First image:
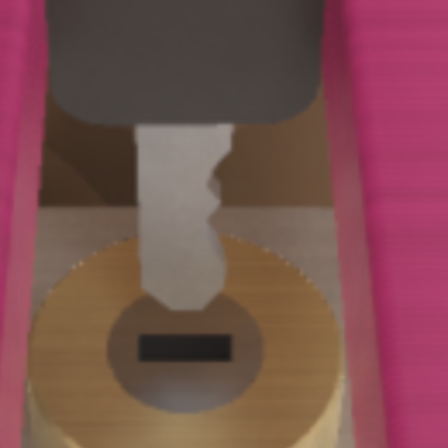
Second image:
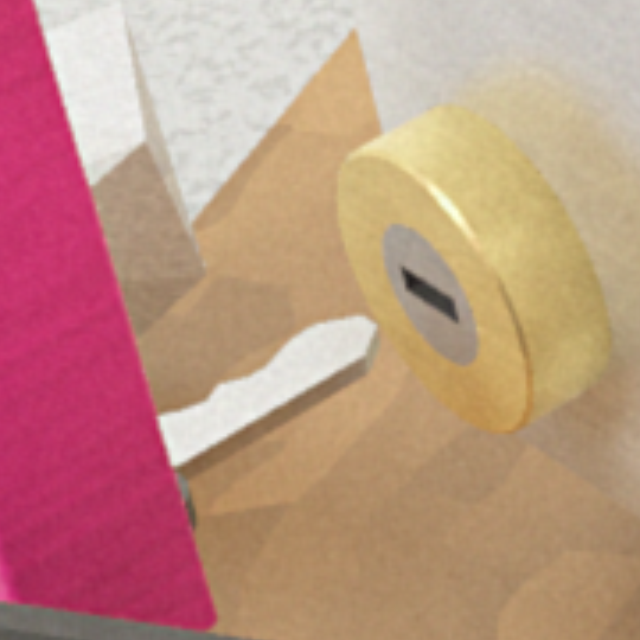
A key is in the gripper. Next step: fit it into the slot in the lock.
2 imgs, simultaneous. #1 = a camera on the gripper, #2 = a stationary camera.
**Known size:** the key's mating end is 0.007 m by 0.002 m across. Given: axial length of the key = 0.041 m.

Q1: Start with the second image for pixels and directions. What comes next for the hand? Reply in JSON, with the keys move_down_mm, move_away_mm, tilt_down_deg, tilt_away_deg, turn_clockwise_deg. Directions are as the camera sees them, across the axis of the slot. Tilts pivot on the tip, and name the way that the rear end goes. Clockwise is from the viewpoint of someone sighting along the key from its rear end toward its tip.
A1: {"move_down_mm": -0.1, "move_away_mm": -0.1, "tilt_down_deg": 0, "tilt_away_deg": 0, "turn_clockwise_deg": 0}
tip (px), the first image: (185, 301)
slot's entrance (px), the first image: (185, 348)
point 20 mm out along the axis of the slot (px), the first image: (186, 184)
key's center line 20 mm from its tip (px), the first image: (185, 127)
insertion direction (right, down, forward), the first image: [0.00, 0.73, 0.68]
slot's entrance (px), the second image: (430, 294)
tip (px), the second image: (371, 330)
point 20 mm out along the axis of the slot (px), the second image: (227, 412)
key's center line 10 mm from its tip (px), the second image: (270, 389)
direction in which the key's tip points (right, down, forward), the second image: [0.74, -0.45, 0.49]
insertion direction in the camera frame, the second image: [0.75, -0.45, 0.48]
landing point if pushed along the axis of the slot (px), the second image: (430, 296)
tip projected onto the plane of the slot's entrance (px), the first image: (185, 346)
